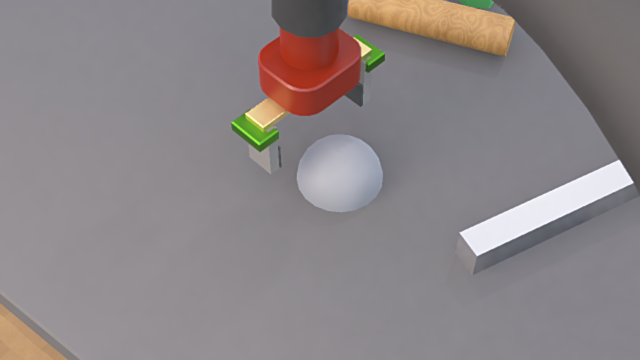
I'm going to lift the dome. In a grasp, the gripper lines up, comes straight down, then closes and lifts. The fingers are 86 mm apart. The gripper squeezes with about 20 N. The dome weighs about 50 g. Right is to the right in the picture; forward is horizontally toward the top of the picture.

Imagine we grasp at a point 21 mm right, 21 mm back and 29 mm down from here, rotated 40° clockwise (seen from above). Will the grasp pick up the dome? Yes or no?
Yes
